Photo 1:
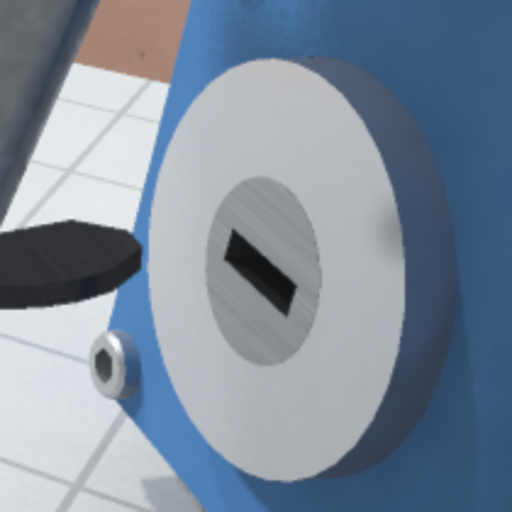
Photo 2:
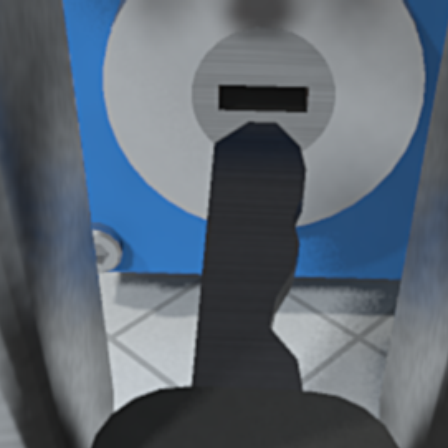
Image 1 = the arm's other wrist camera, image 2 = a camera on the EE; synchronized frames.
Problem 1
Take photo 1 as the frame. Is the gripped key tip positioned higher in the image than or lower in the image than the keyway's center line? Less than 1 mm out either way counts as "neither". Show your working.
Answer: Tip at (134, 249), keyway at (259, 271)
Gap along the axis ≈ 10.4 mm
Pushed straight in, it lands at (268, 241)
Its miss has a component of 30.1 px toward the top of the picture
Scale that way ≈ 13.54 px/mm
Offset = 30.1 / 13.54 = 2.2 mm
Answer: Higher

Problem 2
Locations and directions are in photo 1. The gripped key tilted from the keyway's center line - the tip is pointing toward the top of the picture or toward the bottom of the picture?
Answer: Up

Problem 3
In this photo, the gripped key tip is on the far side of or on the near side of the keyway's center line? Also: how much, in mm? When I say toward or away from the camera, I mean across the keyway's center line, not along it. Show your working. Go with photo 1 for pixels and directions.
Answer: Photo 1: tip at (134, 249), keyway at (259, 271)
Photo 2: tip at (262, 131), keyway at (263, 98)
Let g be the gap along the axis, d the offset away from photo 1's camera, and s the offset downward in photo 1
s ≈ -2.2 mm
In photo 1 it looks 8.1 mm out along the axis: 0.84 g + 0.54 d + 0.01 s = 8.1
In photo 2 it looks -0.1 mm across the axis (right is positive): -0.86 d + 0.5 s = -0.1
Solving: g = 10.4 mm, d = -1.2 mm
Answer: 1.2 mm to the near side
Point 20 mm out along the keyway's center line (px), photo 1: (2, 289)
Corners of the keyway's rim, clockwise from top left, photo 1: (233, 227), (298, 285), (287, 318), (224, 259)
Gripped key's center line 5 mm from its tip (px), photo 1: (66, 262)
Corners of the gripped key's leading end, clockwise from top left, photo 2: (248, 121), (276, 122), (275, 141), (248, 140)
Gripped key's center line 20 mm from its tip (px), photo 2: (253, 307)
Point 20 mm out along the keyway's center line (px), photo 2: (261, 221)
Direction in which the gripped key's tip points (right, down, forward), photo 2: [0.04, -0.83, 0.56]
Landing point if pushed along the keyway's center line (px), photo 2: (263, 73)
